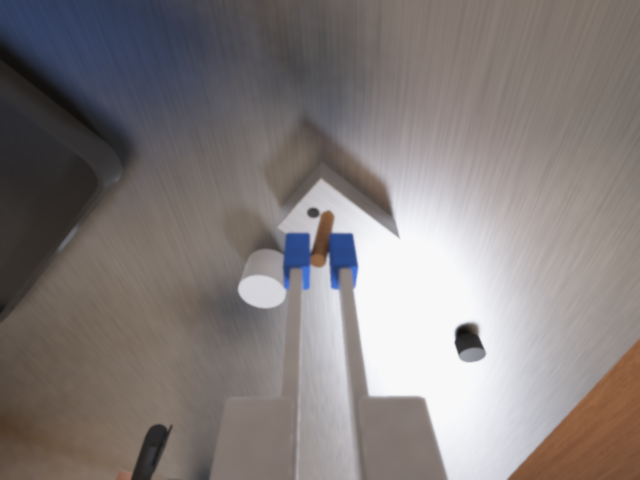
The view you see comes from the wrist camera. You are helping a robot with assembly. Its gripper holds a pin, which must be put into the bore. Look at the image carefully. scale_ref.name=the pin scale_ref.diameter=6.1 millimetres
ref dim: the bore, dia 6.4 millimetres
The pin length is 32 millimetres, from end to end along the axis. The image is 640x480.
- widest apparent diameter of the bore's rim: 13 px
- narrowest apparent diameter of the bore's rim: 11 px
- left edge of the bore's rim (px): x=306, y=212
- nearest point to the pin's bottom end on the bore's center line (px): x=310, y=234
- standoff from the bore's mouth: 0.0181 m

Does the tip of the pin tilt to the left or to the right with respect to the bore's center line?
right

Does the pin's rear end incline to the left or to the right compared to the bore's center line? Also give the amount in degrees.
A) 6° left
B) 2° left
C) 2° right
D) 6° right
A
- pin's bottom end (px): x=328, y=212
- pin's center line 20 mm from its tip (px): x=322, y=241

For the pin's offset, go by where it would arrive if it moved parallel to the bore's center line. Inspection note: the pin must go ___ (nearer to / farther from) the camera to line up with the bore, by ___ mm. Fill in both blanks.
Farther from, 12.6 mm

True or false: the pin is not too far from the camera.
True

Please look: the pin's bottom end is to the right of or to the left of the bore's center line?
right
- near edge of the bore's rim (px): x=313, y=207
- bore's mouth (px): x=313, y=213
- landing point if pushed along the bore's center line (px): x=329, y=191
